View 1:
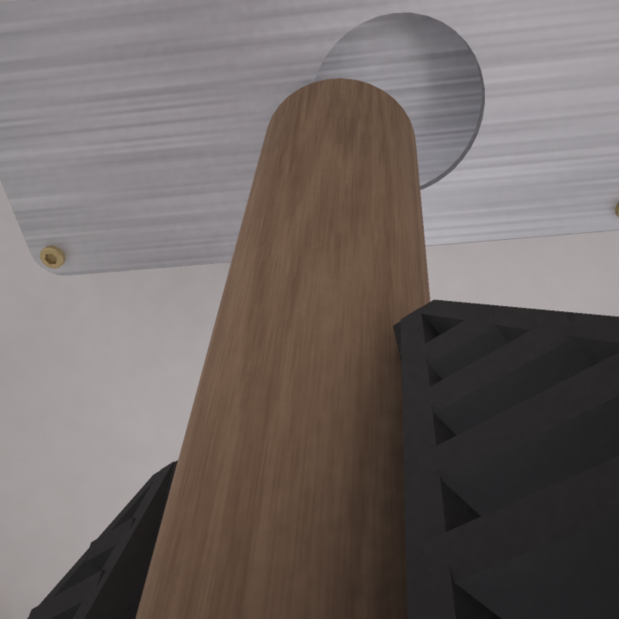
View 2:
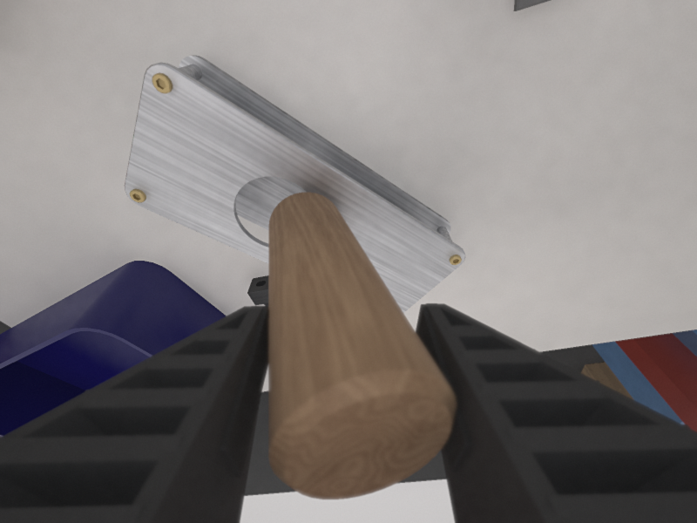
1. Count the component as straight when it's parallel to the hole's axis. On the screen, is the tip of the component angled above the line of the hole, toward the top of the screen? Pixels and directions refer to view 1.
Yes
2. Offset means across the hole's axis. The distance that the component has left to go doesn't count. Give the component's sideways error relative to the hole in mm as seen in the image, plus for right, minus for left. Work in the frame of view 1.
-11.0 mm
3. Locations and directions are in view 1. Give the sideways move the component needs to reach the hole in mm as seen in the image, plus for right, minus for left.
+11.0 mm
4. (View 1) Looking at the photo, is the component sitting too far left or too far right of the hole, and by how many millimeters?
Too far left, 11.0 mm
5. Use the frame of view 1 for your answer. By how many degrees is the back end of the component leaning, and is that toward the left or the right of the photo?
3°, toward the left.
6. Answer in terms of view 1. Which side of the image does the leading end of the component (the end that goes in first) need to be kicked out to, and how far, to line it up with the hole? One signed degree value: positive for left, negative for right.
3°
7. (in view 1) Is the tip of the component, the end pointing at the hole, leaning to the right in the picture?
Yes
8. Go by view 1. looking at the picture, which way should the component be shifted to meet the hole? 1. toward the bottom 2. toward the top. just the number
2
